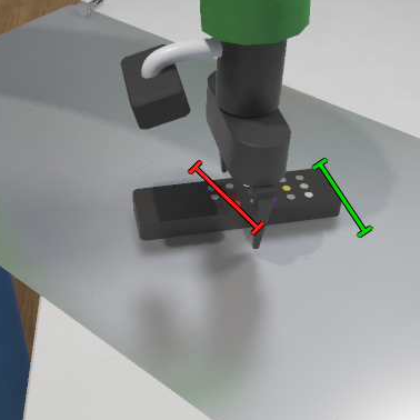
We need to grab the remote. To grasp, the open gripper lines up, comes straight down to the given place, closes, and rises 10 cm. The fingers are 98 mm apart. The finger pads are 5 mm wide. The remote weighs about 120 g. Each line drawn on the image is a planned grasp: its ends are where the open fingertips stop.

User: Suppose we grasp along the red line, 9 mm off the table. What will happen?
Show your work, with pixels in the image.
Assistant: Open fingertips: (195, 167) and (257, 228)
Way in: clear.
The fingers overlap it by 10 mm from their tips.
Width at the pads: 50 mm
Once gripped, the pads press on it about 20° from head-on.
Weight: about 120 g
Center of mass: (236, 202), 4 mm horizontally from the middle of where it's gripped
The pads can hold that.
Answer: It's held firmly, and lifts cleanly.
